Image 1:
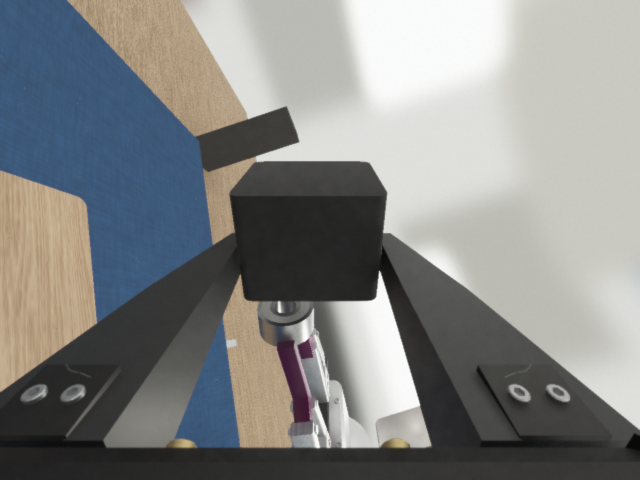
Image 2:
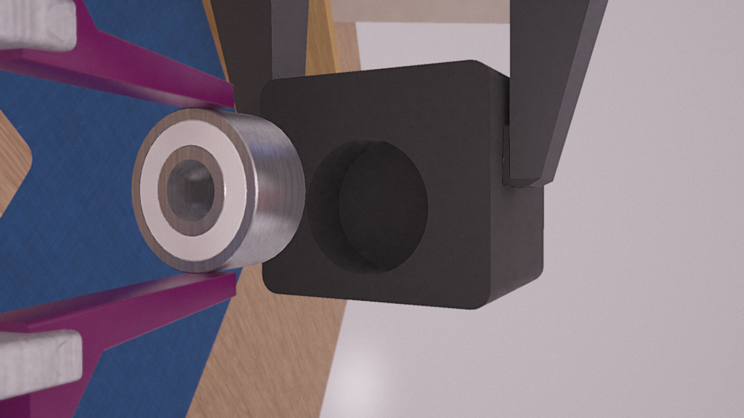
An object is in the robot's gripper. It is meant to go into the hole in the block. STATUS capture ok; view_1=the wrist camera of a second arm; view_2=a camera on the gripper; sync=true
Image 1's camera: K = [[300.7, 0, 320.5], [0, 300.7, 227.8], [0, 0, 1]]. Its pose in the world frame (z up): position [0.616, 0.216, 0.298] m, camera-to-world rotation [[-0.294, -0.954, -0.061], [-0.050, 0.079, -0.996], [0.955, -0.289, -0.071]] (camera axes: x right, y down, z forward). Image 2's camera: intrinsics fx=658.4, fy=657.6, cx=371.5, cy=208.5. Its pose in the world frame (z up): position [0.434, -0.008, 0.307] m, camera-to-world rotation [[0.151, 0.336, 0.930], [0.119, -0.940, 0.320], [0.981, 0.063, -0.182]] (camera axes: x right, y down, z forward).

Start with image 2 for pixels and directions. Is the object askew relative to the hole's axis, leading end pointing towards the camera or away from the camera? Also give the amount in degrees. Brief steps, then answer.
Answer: Leading end at (242, 190)
10 mm back along its center line: (212, 190)
If it were straight, that would be at (212, 190)
The difference has a component of 0.3 px away from the camera
At about 3.66 px/mm, that's 0.3 / 3.66 = 0.1 mm
Its tail end leans asin(0.1 / 10) = 1° that way, so its leading end points towards the camera
So: 1° towards

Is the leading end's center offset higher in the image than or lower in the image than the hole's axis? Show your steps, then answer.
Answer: Leading end at (242, 190), hole at (364, 207)
Gap along the axis ≈ 28.2 mm
Pushed straight in, it lands at (310, 190)
Its miss has a component of 18.5 px up in the image
Scale that way ≈ 3.88 px/mm
Offset = 18.5 / 3.88 = 4.8 mm
So: higher

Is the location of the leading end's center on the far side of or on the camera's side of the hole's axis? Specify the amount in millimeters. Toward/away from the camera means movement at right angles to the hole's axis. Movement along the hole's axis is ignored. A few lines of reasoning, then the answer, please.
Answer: Image 2: leading end at (242, 190), hole at (364, 207)
Image 1: leading end at (285, 305), hole at (311, 262)
Let g be the gap along the axis, d the offset away from image 2's camera, and s the offset downward in image 2
s ≈ -4.8 mm
In image 2 it looks 27.3 mm out along the axis: 0.47 g + 0.88 d + 0.03 s = 27.3
In image 1 it looks 25.9 mm out along the axis: 0.84 g - 0.03 d - 0.54 s = 25.9
Solving: g = 28.3 mm, d = 16.1 mm
So: 16.1 mm to the far side
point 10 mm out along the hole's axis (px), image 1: (311, 276)
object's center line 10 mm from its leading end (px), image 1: (286, 318)
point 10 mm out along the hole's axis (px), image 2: (344, 208)
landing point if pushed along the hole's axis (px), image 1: (283, 266)

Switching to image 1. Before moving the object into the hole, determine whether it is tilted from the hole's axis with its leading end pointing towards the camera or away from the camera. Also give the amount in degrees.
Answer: 0°
